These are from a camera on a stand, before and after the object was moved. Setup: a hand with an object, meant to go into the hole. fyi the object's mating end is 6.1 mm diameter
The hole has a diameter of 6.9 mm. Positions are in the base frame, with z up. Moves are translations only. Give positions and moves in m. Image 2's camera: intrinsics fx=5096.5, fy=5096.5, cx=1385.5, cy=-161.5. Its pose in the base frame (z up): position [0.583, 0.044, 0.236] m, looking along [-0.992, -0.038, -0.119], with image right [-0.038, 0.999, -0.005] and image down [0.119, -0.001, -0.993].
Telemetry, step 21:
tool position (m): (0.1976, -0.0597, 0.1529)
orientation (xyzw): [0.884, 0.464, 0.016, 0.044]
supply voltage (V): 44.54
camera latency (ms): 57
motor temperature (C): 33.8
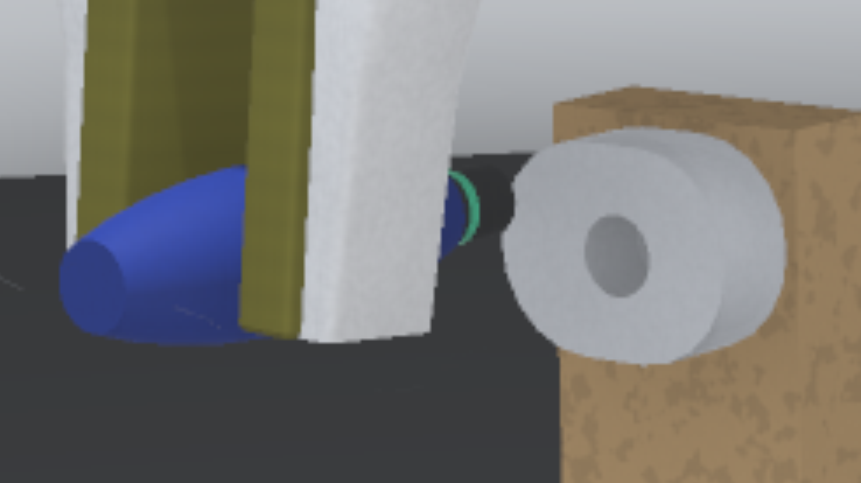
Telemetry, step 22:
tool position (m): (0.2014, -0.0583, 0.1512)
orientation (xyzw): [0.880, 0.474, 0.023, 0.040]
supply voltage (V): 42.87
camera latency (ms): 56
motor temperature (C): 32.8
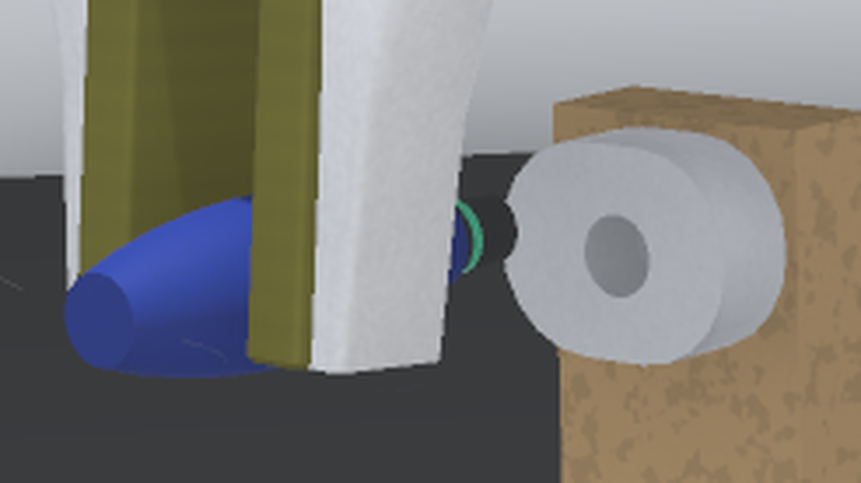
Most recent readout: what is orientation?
[0.880, 0.474, 0.023, 0.040]

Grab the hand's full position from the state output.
(0.2014, -0.0583, 0.1512)

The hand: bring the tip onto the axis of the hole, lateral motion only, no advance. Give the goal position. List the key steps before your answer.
Now at (0.2014, -0.0583, 0.1512)
Move by (0.0027, 0.0047, -0.0034)
x: 0.2014 + 0.0027 = 0.2041
y: -0.0583 + 0.0047 = -0.0536
z: 0.1512 - 0.0034 = 0.1478
Final answer: (0.2041, -0.0536, 0.1478)
